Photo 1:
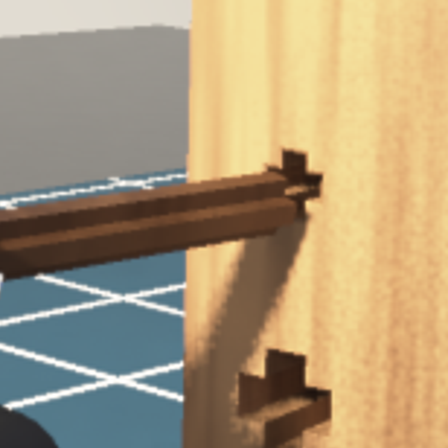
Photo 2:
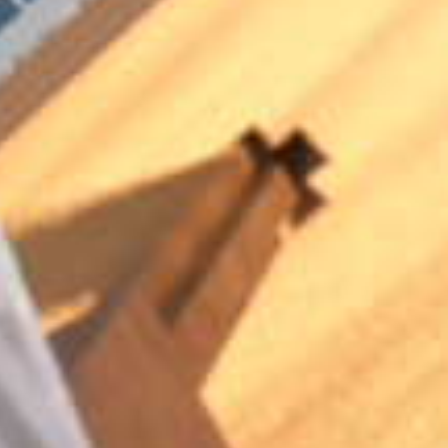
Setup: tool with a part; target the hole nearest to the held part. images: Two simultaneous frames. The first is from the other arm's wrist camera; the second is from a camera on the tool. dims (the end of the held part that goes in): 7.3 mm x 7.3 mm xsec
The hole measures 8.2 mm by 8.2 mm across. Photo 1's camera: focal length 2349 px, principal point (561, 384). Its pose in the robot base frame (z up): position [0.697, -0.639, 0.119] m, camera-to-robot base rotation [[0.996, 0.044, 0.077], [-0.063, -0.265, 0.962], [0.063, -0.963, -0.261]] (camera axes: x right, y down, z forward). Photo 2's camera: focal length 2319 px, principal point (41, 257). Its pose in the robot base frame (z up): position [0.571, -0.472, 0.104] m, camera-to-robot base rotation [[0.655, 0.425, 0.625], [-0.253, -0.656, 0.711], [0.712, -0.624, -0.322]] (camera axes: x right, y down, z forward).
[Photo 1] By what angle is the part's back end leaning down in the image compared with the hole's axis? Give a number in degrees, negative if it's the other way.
-4

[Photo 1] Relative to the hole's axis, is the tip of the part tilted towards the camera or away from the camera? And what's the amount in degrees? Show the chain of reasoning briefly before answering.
If it were straight, the part would be seen about 34° from end-on
It's seen about 44° from end-on
Its back end leans 44 - 34 = 10° away from the camera, so its tip points towards the camera
=> 10° towards

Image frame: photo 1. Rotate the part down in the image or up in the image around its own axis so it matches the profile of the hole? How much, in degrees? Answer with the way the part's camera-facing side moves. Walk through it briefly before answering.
Across its tip, its midline runs from (268, 230) to (280, 175)
Matched to the hole, that would run from (273, 232) to (275, 173)
So it's rolled about 13° down in the image
=> 13° up

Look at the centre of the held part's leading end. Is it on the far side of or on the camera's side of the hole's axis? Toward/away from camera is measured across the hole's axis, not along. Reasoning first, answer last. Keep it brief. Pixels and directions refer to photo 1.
Photo 1: tip at (274, 202), hole at (291, 185)
Photo 2: tip at (244, 204), hole at (271, 181)
Let g be the gap along the axis, d the offset away from photo 1's camera, and s the offset downward in photo 1
s ≈ 1.5 mm
In photo 1 it looks 2.6 mm out along the axis: 0.55 g + 0.83 d = 2.6
In photo 2 it looks 1.7 mm out along the axis: 0.33 g - 0.42 d + 0.85 s = 1.7
Solving: g = 2.9 mm, d = 1.2 mm
=> far side

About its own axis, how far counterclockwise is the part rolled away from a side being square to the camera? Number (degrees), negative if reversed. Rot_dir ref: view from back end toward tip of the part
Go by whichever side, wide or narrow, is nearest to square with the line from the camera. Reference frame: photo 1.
-29
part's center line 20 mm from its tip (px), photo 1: (155, 221)
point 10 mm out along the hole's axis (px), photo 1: (246, 196)
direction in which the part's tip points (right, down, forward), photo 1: [0.59, -0.17, 0.79]
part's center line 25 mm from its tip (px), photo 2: (188, 287)
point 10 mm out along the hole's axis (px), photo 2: (270, 229)
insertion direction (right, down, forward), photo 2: [0.10, -0.36, 0.93]
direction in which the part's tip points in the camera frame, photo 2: [0.22, -0.23, 0.95]
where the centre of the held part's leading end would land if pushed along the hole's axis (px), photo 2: (245, 191)
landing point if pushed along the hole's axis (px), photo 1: (286, 199)
